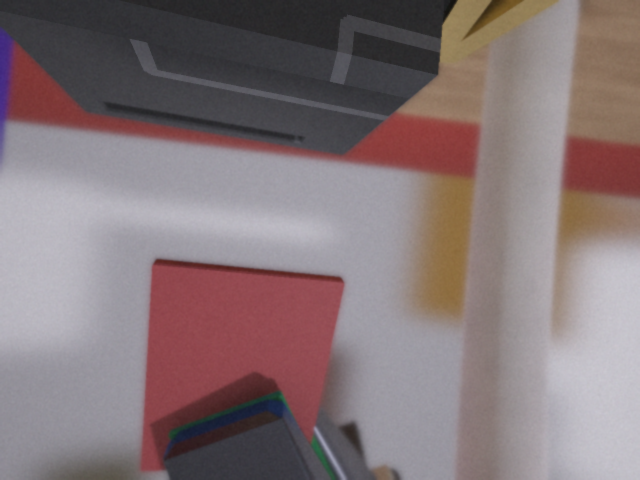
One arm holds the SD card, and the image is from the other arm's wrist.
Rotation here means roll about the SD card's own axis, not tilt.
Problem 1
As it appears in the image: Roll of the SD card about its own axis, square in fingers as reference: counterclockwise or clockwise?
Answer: counterclockwise
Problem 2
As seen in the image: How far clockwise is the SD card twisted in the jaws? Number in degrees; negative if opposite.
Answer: -6
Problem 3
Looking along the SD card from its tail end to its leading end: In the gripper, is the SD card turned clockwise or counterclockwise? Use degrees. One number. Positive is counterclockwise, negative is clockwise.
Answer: -6
